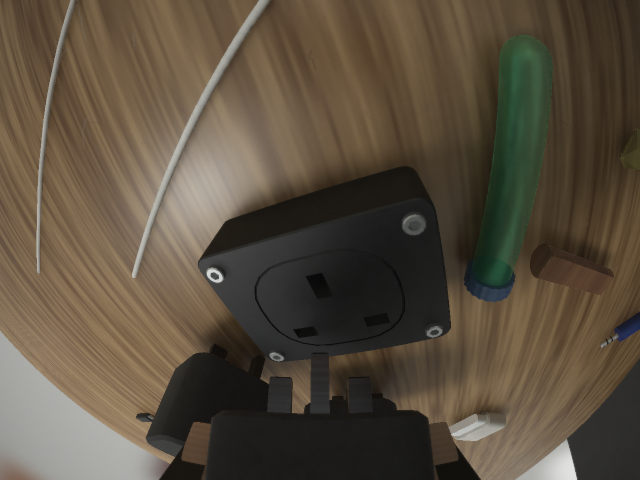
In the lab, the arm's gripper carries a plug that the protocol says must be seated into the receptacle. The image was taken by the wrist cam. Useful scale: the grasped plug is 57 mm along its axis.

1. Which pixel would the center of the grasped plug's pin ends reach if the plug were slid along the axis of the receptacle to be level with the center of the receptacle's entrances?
[325, 323]

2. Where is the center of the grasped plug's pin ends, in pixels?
[320, 368]

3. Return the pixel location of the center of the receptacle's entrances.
[329, 305]

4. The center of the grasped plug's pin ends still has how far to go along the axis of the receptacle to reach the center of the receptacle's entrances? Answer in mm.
15.4 mm

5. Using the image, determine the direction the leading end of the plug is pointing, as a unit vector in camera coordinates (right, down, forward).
[0.00, -0.72, 0.70]

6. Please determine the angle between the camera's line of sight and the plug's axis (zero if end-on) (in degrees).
71

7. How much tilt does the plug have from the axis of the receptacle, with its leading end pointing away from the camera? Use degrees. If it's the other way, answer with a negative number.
-11

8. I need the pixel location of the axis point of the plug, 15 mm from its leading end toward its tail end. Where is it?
[320, 424]

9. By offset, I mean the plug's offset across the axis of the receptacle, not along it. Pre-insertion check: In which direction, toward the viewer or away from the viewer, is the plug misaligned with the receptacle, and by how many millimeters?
Away from the viewer, 8.0 mm

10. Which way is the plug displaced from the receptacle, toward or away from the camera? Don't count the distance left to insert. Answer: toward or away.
away

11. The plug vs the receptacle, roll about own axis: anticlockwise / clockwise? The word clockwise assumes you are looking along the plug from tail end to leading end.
clockwise

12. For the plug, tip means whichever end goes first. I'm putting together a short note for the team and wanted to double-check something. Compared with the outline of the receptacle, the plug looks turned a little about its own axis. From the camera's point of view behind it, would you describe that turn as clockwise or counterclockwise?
Clockwise

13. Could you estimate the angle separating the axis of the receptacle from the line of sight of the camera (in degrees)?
47

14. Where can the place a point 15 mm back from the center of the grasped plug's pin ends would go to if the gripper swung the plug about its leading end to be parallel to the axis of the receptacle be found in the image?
[313, 421]

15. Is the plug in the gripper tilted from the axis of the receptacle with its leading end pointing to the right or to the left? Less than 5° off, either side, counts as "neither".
left

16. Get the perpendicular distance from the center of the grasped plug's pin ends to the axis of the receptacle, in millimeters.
8.0
